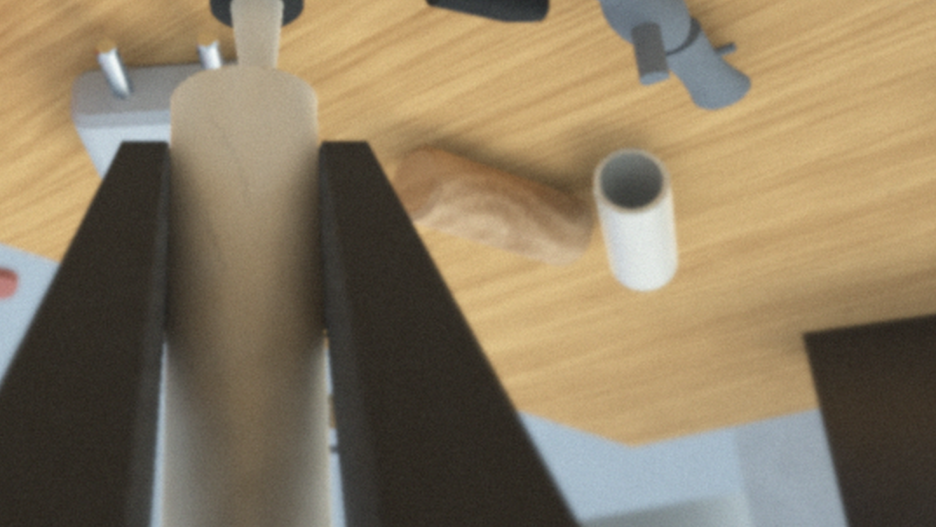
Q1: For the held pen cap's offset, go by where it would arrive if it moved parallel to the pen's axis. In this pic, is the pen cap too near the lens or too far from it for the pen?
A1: Too near
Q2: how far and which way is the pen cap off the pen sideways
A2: 1.7 mm left
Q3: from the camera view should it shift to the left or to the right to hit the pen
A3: to the right
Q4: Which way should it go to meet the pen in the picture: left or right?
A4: Right
